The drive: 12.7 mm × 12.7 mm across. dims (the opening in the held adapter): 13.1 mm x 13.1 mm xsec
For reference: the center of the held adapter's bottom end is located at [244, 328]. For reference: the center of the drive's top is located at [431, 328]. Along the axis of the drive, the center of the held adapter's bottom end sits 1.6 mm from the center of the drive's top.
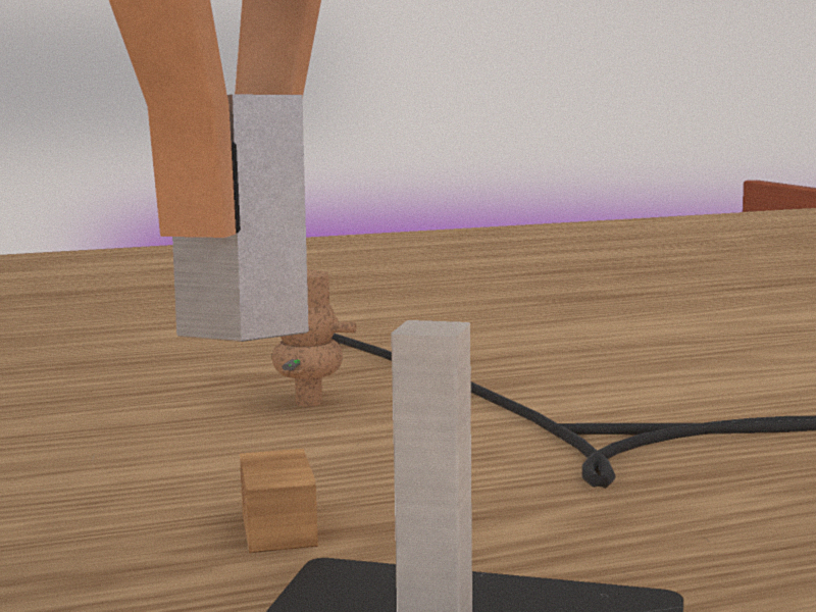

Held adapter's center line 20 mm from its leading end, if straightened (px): [239, 220]
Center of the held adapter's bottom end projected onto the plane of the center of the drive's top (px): [245, 336]

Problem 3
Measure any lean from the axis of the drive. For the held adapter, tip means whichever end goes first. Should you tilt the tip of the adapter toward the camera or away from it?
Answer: away

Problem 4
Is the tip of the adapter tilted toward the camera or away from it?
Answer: toward
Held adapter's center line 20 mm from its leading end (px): [240, 220]
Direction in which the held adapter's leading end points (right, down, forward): [0.01, 0.99, 0.16]

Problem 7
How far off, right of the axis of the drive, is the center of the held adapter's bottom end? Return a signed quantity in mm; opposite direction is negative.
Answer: -35

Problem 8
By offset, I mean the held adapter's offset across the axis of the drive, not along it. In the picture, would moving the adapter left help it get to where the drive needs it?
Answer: No
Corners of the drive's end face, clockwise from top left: [389, 334], [407, 320], [471, 322], [457, 336]
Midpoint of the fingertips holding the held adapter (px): [237, 222]
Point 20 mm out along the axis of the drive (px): [429, 222]

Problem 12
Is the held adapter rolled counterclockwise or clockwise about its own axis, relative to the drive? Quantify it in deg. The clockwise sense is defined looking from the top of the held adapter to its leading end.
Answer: 9.7° clockwise

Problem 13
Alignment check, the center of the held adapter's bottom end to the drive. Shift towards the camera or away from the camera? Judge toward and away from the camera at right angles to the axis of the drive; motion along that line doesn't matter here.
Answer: Away

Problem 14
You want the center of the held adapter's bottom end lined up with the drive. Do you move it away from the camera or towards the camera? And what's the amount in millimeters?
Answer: 2 mm away
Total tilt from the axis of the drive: 2.1°
